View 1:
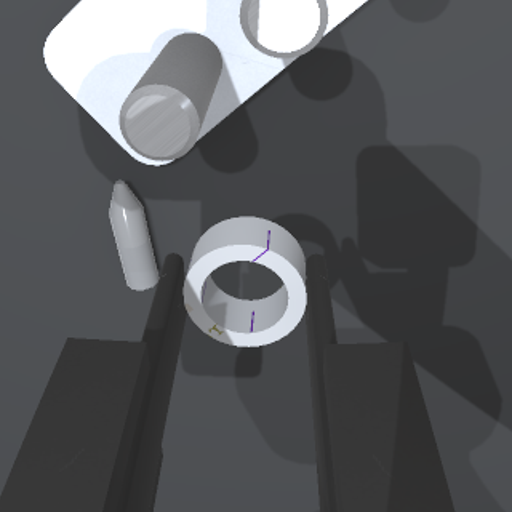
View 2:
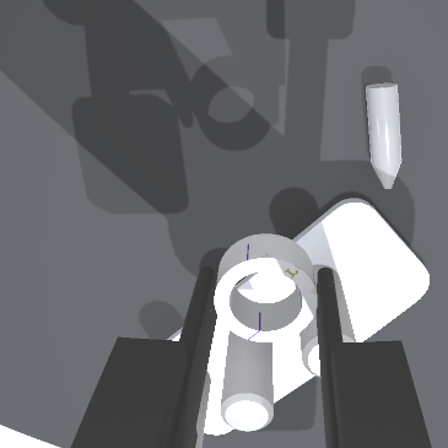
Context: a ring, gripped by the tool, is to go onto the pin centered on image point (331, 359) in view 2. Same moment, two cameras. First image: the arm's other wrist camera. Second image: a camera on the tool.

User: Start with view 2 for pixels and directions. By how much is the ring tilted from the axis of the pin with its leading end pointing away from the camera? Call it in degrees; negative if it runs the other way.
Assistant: -4
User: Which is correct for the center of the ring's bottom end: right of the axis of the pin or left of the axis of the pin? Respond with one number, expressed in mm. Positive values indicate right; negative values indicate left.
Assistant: -18.2
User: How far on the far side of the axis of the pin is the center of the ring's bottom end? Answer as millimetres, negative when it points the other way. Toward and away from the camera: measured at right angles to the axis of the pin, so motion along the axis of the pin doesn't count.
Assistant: -38.1
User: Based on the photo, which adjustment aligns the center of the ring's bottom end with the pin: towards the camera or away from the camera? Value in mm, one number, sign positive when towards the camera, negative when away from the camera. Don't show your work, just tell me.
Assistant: -38.1
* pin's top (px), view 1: (157, 126)
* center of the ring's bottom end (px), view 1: (248, 267)
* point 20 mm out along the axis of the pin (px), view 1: (138, 162)
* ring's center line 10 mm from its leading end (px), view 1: (245, 288)
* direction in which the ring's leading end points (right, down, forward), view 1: [0.03, -0.31, 0.95]
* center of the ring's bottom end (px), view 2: (266, 275)
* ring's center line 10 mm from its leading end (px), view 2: (265, 293)
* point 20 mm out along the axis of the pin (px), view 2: (337, 396)
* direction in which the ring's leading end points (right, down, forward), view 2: [-0.03, -0.33, 0.94]
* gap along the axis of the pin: 4.7 mm
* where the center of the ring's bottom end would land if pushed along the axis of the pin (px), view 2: (266, 268)
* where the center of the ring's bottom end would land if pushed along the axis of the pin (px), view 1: (249, 256)
